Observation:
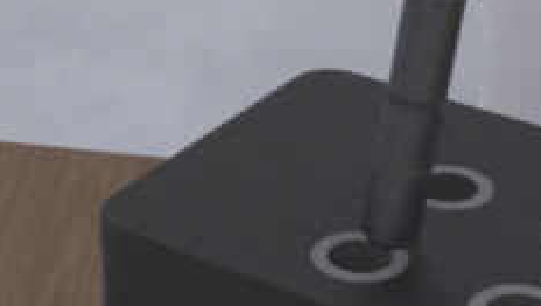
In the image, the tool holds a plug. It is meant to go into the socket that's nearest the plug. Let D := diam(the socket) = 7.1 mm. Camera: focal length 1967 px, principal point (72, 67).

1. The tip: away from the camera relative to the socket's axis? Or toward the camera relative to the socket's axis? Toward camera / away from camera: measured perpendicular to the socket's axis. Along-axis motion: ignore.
Away
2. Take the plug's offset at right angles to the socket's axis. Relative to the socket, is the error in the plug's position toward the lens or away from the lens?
Away from the lens
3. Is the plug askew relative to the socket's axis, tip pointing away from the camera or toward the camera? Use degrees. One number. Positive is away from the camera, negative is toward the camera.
-6
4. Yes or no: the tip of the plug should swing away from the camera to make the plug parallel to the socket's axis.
Yes
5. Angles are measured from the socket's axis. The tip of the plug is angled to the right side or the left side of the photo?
It is angled to the left side.
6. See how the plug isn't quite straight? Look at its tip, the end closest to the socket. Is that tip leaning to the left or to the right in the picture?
Left
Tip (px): (388, 241)
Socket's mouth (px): (360, 256)
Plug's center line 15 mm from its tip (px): (413, 113)
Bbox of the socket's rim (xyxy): [326, 239, 393, 273]
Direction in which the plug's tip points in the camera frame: [-0.12, 0.93, 0.35]
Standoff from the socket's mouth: 1 mm
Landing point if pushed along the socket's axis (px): (388, 245)
